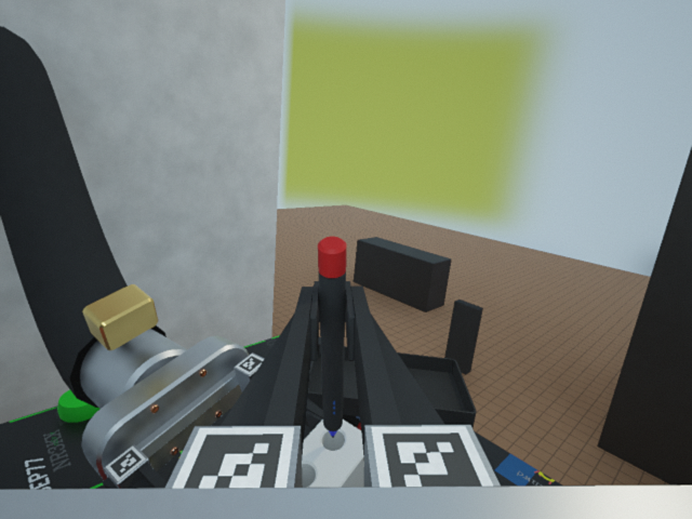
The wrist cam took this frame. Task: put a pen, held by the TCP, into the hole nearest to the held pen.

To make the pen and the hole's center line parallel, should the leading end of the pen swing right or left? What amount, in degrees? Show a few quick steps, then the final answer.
Leading end at [332, 436]
50 mm back along its center line: [332, 373]
If it were straight, that would be at [326, 361]
The difference has a component of 5.5 px right
At about 2.39 px/mm, that's 5.5 / 2.39 = 2.3 mm
Its back end leans asin(2.3 / 50) = 3° that way, so its leading end points left
Final answer: 3° right
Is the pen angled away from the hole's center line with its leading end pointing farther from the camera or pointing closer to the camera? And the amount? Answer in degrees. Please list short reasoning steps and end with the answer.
Leading end at [332, 436]
50 mm back along its center line: [332, 373]
If it were straight, that would be at [326, 361]
The difference has a component of 11.5 px closer to the camera
At about 1.77 px/mm, that's 11.5 / 1.77 = 6.5 mm
Its back end leans asin(6.5 / 50) = 7° that way, so its leading end points farther from the camera
Final answer: 7° farther
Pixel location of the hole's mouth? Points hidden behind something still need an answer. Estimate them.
[333, 438]
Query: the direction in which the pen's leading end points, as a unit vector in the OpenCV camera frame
[0.00, 0.80, 0.60]
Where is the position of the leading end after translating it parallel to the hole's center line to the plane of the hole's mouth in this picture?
[333, 440]
